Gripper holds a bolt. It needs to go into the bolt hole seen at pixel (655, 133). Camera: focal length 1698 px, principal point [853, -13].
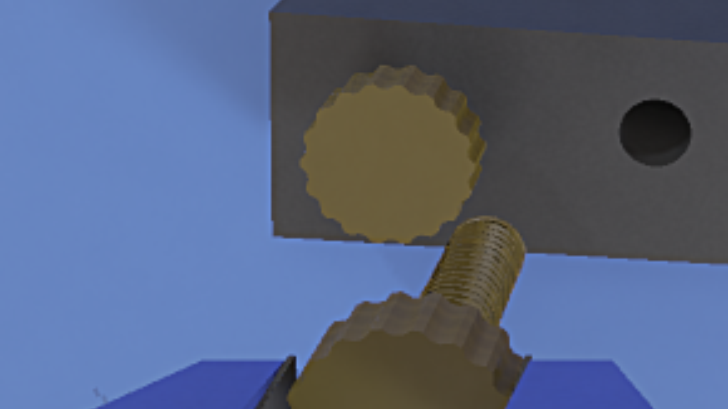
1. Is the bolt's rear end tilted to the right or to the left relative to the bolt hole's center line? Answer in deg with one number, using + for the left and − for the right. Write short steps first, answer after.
Tip at [488, 249]
30 mm back along its center line: [414, 405]
If it were straight, that would be at [426, 402]
The difference has a component of 10.3 px to the left
At about 12.04 px/mm, that's 10.3 / 12.04 = 0.9 mm
Its rear end leans asin(0.9 / 30) = 2° that way, so its tip points to the right
So: 2
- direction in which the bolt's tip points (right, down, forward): [0.00, -0.29, 0.96]
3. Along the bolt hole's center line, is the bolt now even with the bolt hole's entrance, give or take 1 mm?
no
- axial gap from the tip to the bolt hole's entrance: 33.6 mm
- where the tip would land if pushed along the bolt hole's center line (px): [536, 129]
